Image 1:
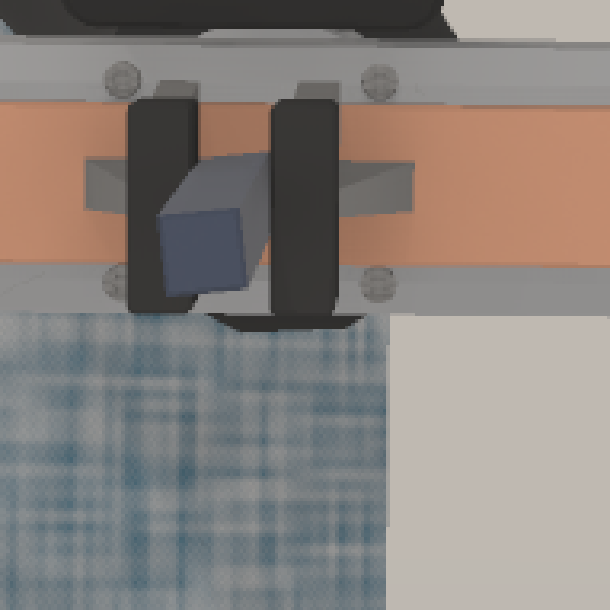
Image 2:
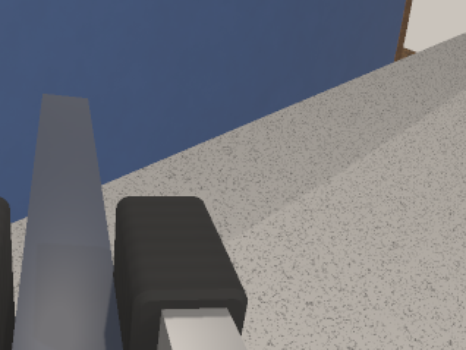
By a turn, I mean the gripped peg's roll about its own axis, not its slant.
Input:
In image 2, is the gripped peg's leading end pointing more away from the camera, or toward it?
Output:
away
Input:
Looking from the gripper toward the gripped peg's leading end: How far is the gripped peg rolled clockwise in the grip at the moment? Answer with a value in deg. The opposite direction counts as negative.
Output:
+6
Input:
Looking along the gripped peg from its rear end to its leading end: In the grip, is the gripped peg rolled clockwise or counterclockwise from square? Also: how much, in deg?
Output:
clockwise, 6°
